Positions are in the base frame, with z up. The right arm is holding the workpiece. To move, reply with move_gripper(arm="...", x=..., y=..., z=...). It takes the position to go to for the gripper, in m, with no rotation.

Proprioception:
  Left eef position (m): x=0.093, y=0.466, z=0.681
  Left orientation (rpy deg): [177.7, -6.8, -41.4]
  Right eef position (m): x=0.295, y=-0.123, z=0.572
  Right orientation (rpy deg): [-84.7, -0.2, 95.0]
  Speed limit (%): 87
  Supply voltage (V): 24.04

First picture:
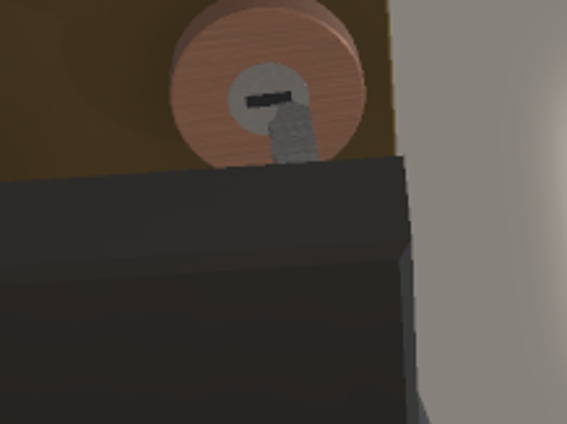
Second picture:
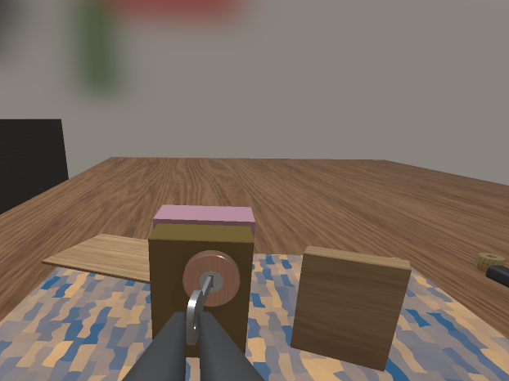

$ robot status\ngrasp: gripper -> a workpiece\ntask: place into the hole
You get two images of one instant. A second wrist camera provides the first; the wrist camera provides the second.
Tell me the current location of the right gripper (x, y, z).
x=0.295, y=-0.123, z=0.572
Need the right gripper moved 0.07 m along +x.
move_gripper(arm="right", x=0.365, y=-0.123, z=0.572)
